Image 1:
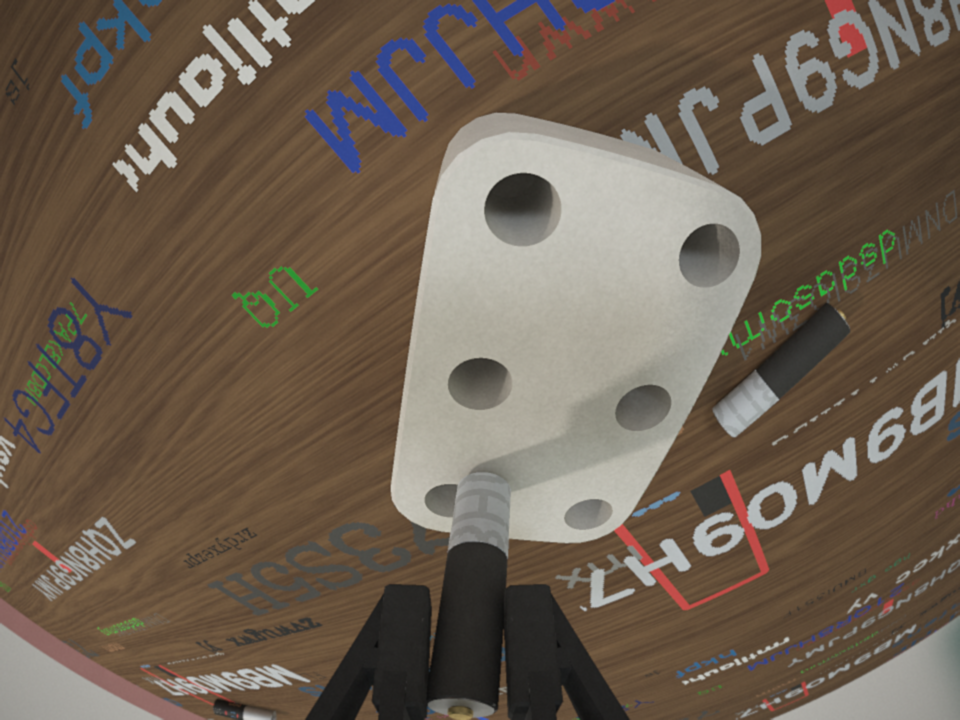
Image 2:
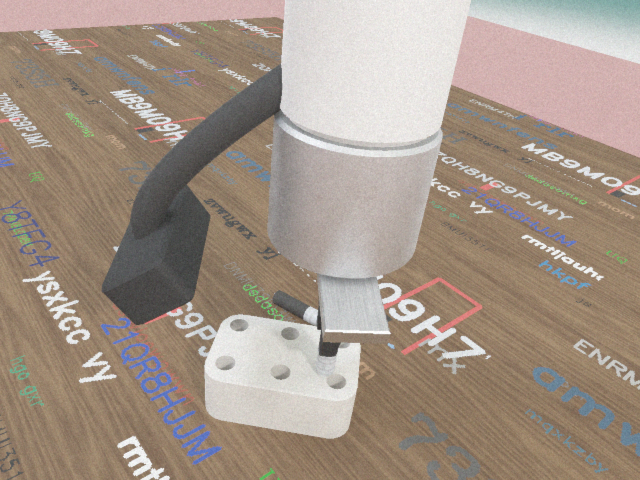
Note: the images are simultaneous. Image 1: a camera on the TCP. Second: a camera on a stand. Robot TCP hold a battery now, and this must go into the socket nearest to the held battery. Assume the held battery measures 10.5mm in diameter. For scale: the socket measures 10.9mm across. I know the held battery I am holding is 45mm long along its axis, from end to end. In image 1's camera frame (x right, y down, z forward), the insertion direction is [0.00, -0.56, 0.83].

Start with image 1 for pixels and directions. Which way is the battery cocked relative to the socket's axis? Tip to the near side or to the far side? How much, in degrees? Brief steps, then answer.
If it were straight, the battery would be seen about 48° from end-on
It's seen about 48° from end-on
Its tail end leans 48 - 48 = 0°
Final answer: 0°

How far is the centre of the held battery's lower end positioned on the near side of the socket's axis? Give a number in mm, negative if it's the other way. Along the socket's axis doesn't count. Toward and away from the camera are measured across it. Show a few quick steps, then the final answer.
Image 1: tip at [484, 489], socket at [450, 501]
Image 2: tip at [324, 368], socket at [336, 381]
Let g be the gap along the axis, d the offset away from image 1's camera, and s the offset to the right in image 1
s ≈ 6.7 mm
In image 1 it looks -2.6 mm out along the axis: 0.76 g + 0.65 d - 0.03 s = -2.6
In image 2 it looks -7.4 mm across the axis (right is positive): 0.98 d - 0.22 s = -7.4
Solving: g = 2.0 mm, d = -6.0 mm
Final answer: +6.0

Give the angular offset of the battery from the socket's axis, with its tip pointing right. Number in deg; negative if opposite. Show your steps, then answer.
Tip at [484, 489]
30 mm back along its center line: [470, 626]
If it were straight, that would be at [488, 627]
The difference has a component of 18.3 px left
At about 6.41 px/mm, that's 18.3 / 6.41 = 2.9 mm
Its tail end leans asin(2.9 / 30) = 6° that way, so its tip points right
Final answer: +6

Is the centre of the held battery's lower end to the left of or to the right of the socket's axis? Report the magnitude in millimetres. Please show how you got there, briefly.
Tip at [484, 489], socket at [450, 501]
Gap along the axis ≈ 2.0 mm
Pushed straight in, it lands at [483, 481]
Its miss has a component of 33.3 px right
Scale that way ≈ 4.94 px/mm
Offset = 33.3 / 4.94 = 6.7 mm
Final answer: 6.7 mm right

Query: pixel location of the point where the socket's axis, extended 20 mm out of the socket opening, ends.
[448, 583]

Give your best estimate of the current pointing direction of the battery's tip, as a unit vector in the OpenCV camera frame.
[0.10, -0.55, 0.83]

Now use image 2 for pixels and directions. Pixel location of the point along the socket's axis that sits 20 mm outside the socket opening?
[340, 354]

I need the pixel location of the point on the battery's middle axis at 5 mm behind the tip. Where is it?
[325, 363]

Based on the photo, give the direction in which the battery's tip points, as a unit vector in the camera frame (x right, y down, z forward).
[-0.10, 0.77, 0.63]

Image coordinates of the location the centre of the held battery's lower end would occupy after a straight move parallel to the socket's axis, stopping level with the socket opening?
[324, 371]
